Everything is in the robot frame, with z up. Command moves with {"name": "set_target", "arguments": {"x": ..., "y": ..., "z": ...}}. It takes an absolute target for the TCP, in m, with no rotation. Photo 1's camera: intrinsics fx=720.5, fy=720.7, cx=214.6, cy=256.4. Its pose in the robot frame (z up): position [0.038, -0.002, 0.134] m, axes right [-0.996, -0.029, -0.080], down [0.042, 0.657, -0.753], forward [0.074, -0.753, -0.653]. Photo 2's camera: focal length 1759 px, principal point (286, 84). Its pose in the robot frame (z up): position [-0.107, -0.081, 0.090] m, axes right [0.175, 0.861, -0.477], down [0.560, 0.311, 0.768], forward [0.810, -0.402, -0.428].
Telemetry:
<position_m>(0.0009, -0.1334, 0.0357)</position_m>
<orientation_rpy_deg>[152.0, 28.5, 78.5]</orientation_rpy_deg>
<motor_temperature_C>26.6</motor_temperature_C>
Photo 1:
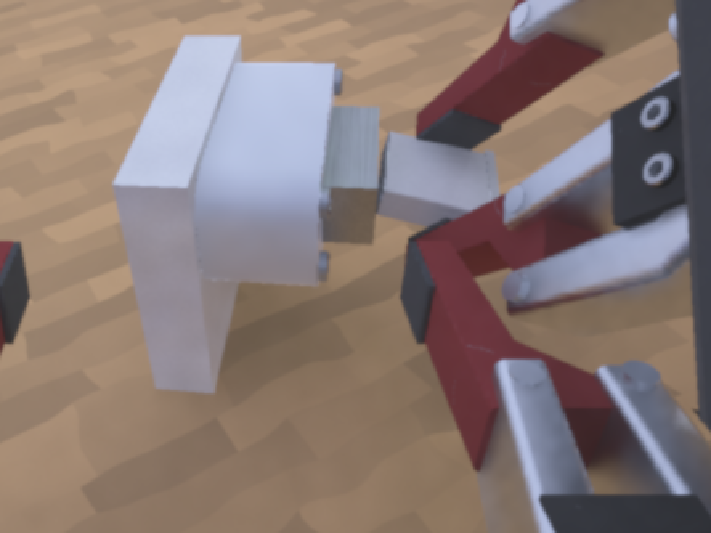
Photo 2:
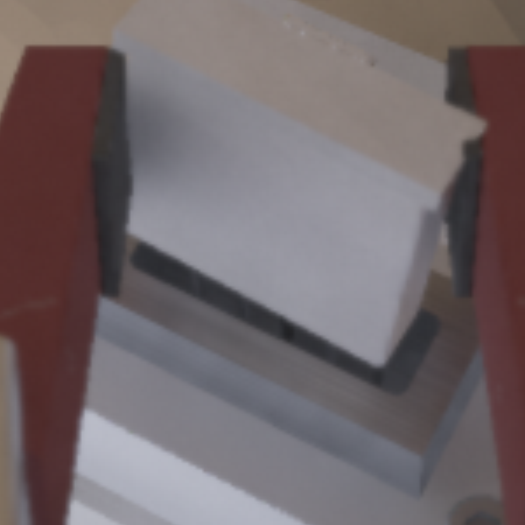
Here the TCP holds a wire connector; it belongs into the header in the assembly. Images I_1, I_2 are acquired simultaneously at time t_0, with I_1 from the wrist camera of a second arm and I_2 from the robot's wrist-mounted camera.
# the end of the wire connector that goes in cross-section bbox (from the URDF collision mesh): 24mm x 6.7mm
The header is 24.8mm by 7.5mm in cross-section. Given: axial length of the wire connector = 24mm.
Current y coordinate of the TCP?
-0.1334 m
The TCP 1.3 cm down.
{"name": "set_target", "arguments": {"x": 0.0009, "y": -0.1334, "z": 0.0227}}
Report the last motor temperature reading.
26.6 C
